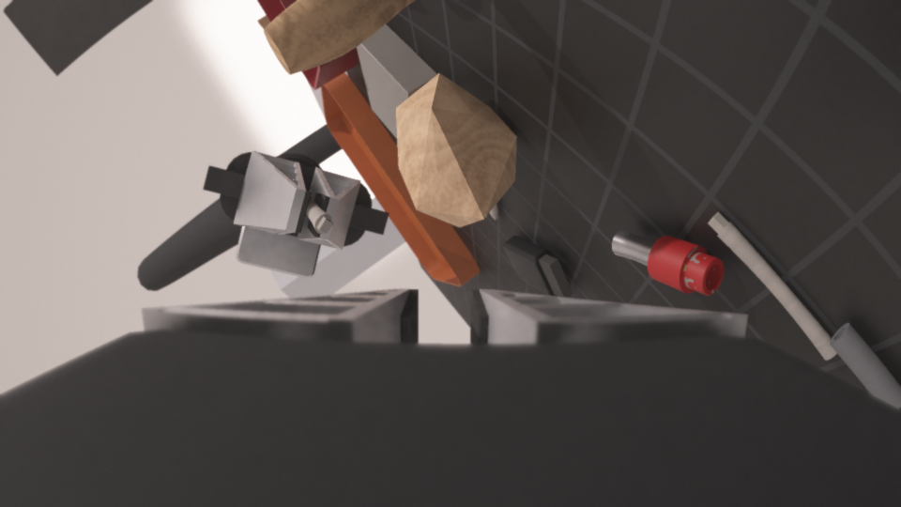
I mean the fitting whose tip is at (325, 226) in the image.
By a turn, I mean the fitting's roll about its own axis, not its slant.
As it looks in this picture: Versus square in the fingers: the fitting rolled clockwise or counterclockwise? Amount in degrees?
Clockwise, 17°
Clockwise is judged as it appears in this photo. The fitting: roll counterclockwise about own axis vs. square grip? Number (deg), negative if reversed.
-17
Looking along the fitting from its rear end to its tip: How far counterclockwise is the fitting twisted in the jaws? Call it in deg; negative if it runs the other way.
+17
